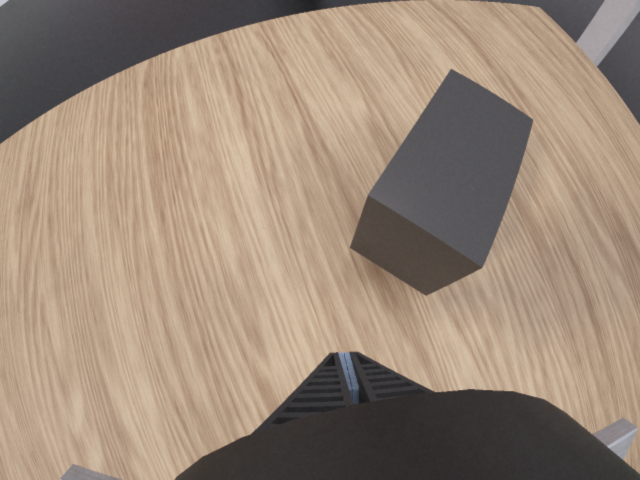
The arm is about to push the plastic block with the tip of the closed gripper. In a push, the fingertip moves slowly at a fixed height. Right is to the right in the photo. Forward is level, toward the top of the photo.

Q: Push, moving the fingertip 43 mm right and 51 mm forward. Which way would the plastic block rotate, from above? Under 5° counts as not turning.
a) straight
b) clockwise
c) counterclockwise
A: a

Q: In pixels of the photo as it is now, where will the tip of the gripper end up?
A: (445, 232)

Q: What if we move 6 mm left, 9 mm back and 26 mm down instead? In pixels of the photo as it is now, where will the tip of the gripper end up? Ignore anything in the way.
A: (325, 382)

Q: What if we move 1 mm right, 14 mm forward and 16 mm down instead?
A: (343, 329)

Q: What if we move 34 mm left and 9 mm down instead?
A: (253, 362)

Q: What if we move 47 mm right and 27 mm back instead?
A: (464, 423)

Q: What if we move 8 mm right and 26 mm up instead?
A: (379, 370)

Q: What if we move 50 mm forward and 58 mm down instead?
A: (333, 268)
